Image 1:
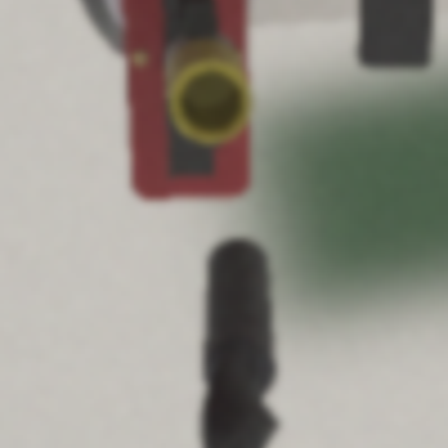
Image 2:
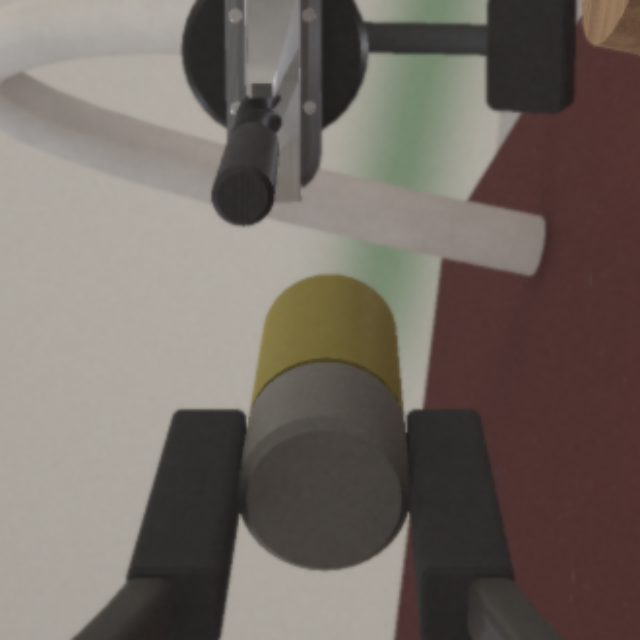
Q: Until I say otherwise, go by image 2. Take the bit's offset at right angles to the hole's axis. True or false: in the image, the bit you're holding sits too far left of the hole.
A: True
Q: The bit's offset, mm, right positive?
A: -18.6 mm
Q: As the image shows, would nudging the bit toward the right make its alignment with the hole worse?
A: No
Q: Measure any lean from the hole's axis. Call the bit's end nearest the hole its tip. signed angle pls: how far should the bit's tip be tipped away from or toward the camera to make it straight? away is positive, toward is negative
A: +4°
